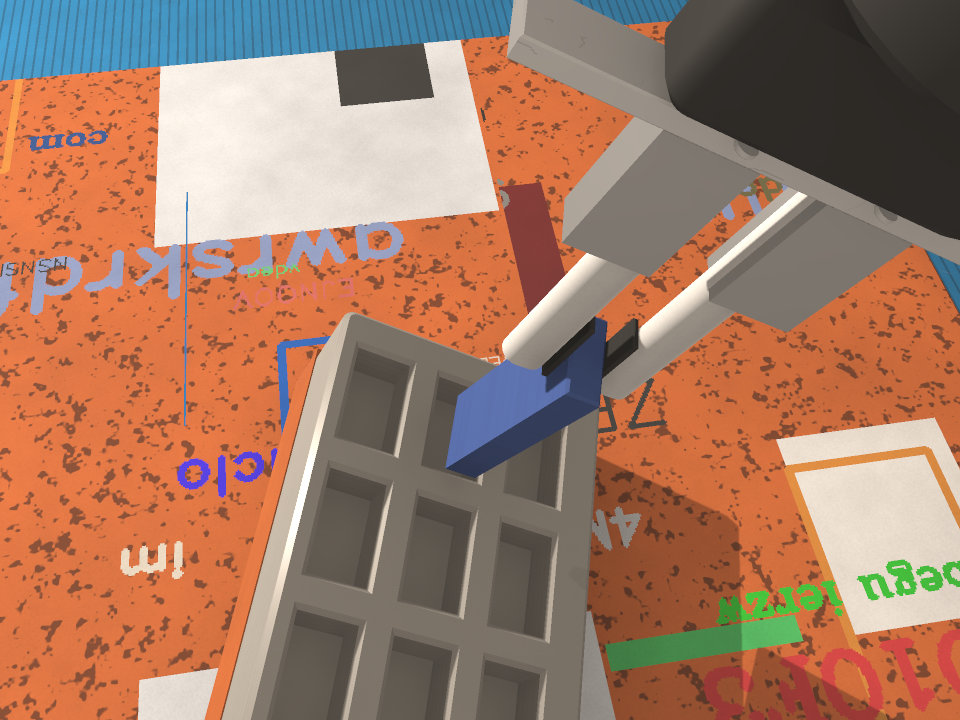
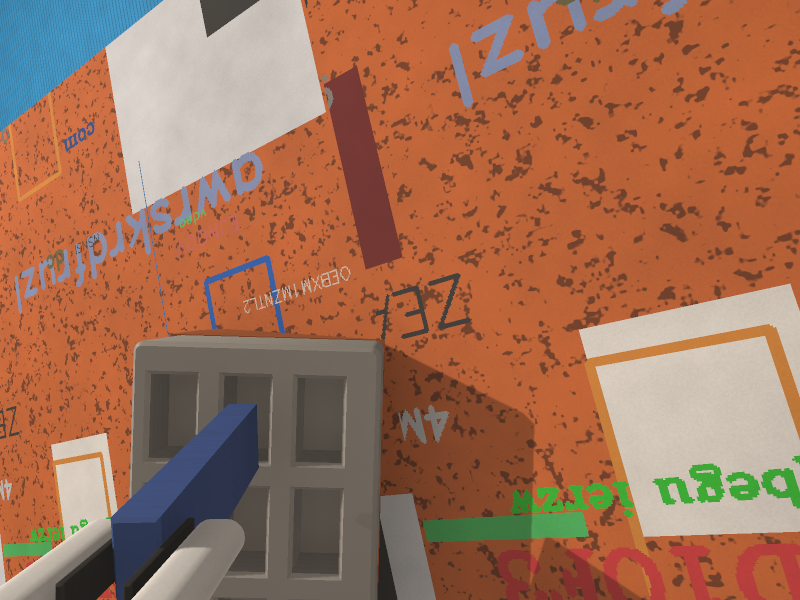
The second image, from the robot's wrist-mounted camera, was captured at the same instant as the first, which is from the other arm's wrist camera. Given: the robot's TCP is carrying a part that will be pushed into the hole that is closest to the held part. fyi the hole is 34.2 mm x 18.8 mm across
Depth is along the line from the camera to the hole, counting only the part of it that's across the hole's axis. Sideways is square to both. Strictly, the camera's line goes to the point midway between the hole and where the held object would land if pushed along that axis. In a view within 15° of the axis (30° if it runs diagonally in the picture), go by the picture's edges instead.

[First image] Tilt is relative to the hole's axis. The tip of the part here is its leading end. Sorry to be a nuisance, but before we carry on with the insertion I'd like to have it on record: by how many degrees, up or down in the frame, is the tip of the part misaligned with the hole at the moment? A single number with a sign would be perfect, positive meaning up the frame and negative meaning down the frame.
+5°

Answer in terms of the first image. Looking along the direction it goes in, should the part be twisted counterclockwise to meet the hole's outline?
No.

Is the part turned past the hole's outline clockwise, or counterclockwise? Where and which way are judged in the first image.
counterclockwise

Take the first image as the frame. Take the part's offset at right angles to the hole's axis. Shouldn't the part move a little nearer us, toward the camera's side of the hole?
No

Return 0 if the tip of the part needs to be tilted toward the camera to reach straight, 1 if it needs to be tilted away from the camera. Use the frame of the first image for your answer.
0

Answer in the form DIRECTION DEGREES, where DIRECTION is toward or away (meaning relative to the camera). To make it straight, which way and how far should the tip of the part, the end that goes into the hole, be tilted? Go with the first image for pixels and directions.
toward 4

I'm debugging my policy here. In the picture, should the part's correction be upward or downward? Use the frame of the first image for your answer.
Upward

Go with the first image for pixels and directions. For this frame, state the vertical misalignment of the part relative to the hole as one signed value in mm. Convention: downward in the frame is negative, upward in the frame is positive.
-4 mm

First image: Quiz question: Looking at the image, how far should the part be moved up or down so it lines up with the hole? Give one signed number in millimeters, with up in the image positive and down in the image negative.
+4 mm
